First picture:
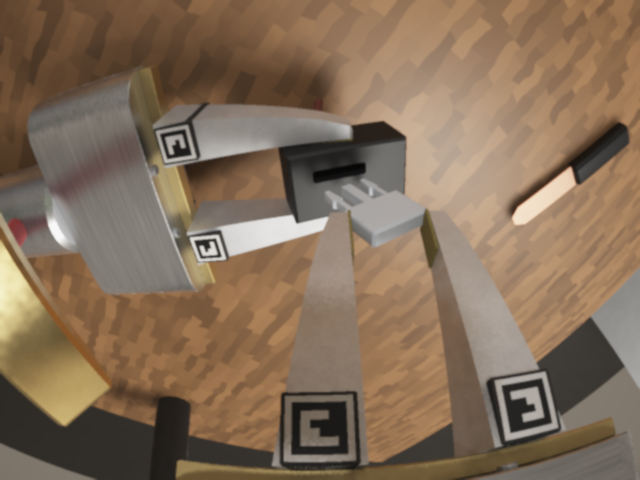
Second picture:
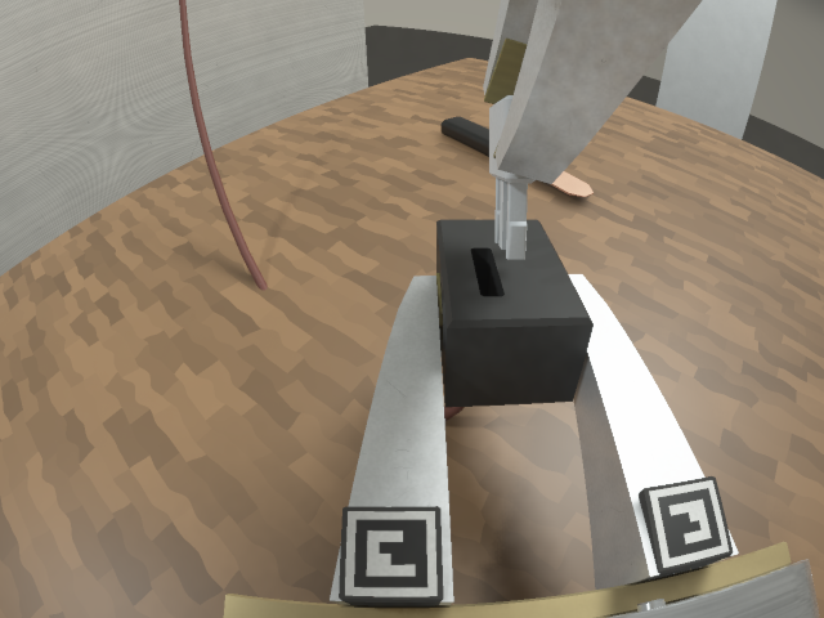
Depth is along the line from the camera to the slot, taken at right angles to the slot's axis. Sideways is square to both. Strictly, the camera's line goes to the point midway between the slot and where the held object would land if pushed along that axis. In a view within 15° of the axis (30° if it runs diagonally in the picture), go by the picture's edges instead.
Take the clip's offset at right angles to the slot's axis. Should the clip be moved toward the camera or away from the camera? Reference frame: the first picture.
toward the camera
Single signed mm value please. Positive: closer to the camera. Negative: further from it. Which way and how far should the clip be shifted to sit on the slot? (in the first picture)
5
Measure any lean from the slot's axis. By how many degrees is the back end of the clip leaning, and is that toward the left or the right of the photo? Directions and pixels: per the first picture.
14°, toward the right.
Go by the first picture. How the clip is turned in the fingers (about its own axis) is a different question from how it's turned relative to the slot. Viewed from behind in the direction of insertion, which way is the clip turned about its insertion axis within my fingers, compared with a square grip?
Anticlockwise
